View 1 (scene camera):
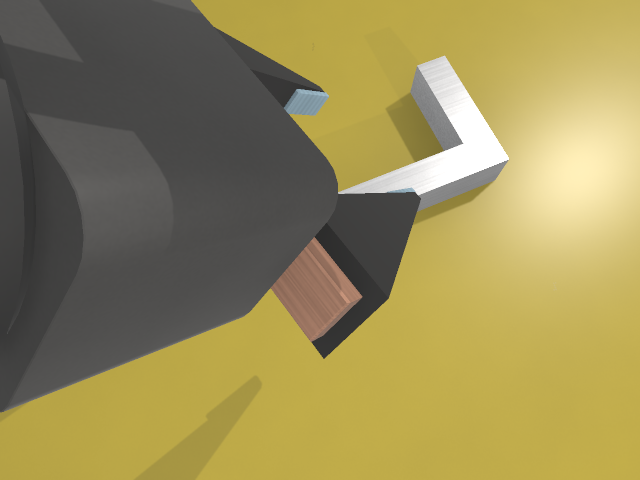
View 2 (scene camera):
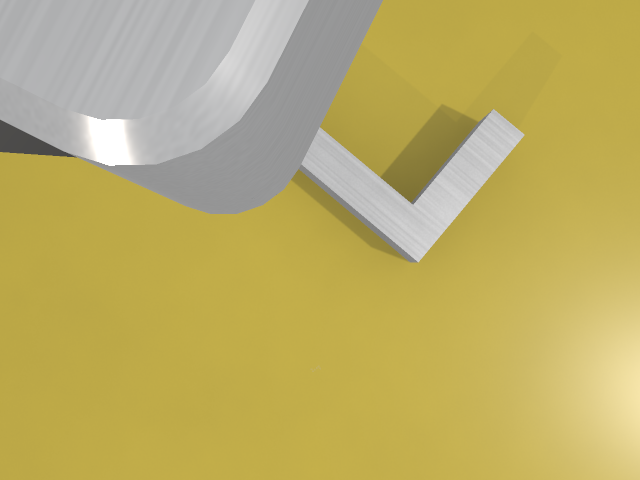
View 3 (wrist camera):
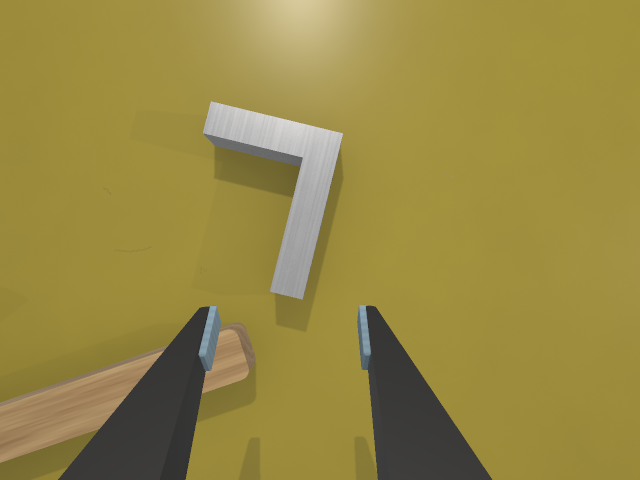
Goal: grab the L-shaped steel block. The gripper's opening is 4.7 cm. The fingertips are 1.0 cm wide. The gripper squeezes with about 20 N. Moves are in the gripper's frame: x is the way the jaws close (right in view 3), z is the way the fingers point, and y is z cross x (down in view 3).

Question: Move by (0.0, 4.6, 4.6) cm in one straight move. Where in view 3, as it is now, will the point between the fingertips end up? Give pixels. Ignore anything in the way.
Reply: (298, 294)

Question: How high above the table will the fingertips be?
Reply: 1.9 cm

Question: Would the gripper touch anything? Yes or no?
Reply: No

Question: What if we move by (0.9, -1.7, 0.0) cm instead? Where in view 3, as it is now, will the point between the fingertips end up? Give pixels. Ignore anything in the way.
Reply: (316, 279)

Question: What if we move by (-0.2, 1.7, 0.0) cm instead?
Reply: (286, 340)
